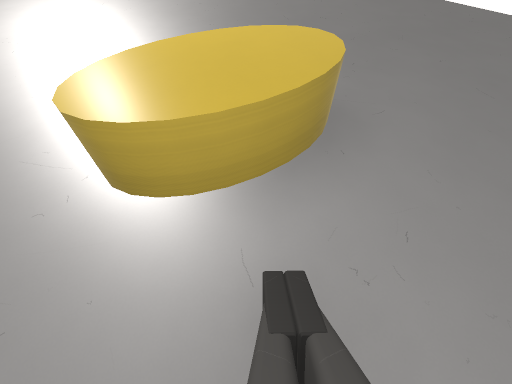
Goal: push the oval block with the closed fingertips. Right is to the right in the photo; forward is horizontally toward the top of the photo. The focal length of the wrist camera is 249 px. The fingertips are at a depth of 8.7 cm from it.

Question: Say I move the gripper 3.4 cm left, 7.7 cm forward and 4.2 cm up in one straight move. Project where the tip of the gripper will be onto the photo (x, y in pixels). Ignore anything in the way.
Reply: (197, 66)

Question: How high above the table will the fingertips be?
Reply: 5.0 cm

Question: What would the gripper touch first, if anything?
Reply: The oval block
